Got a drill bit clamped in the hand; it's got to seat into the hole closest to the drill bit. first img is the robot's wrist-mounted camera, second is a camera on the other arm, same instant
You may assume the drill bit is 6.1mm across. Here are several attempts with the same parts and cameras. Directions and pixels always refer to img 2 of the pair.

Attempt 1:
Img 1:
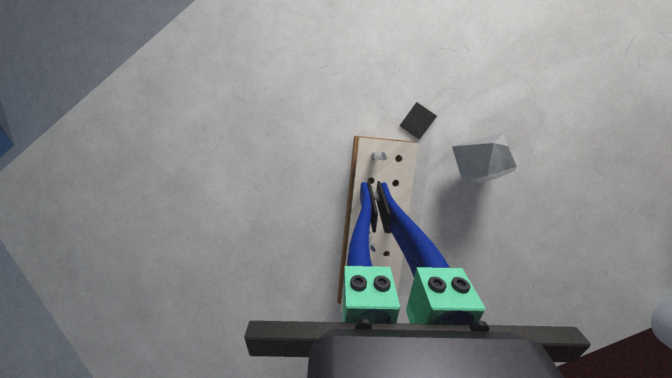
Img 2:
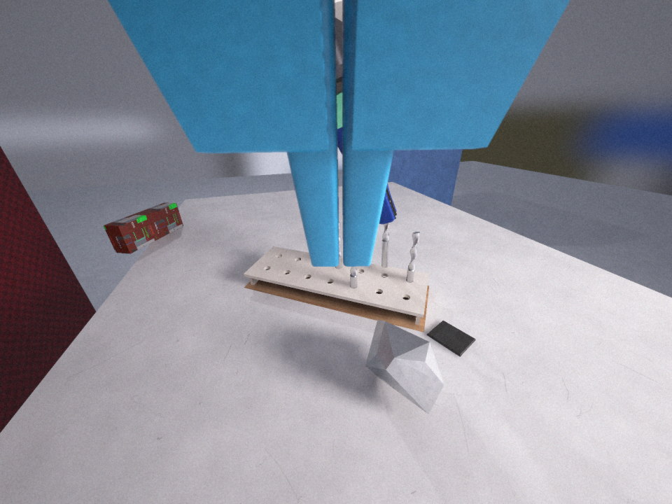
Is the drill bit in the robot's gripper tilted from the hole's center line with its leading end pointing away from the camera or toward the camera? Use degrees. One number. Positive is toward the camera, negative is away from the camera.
-0.8
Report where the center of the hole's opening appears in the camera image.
(384, 275)
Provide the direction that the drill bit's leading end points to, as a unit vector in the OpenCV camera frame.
[0.08, 0.83, 0.55]

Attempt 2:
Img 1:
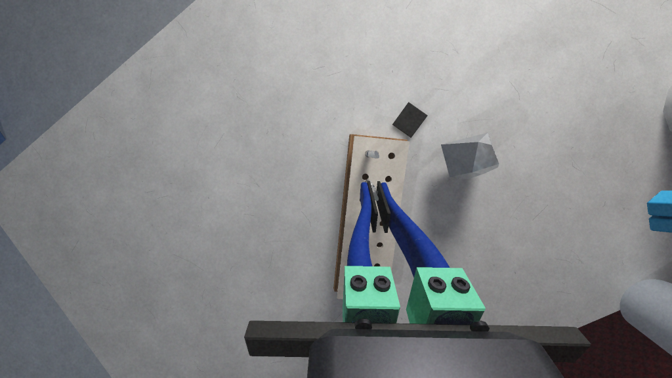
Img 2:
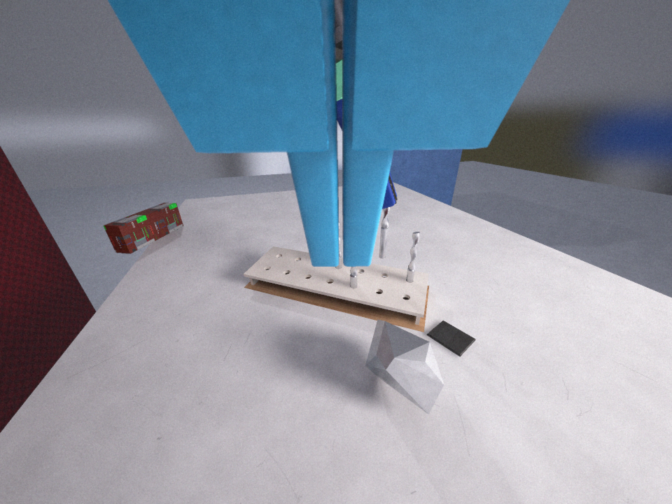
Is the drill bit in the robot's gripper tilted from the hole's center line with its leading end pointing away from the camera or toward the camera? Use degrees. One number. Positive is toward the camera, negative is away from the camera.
3.6
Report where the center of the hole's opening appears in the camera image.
(384, 275)
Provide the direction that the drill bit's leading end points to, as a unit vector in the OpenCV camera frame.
[0.03, 0.87, 0.50]

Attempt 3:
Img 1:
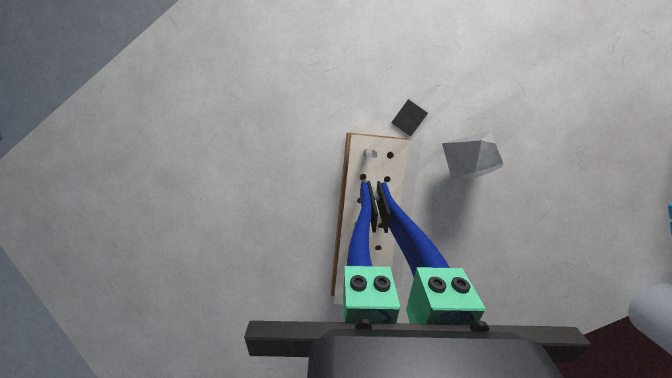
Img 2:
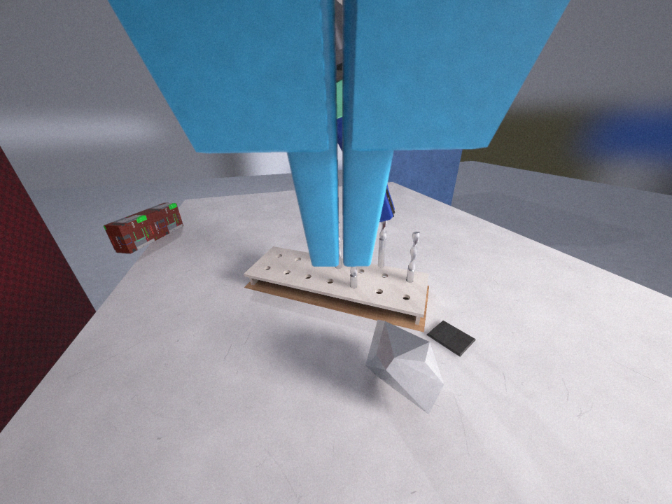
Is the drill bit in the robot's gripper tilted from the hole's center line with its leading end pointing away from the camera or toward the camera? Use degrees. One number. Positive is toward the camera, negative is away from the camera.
0.0
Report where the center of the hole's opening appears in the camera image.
(384, 275)
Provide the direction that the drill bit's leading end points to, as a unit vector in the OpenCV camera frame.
[0.05, 0.84, 0.55]
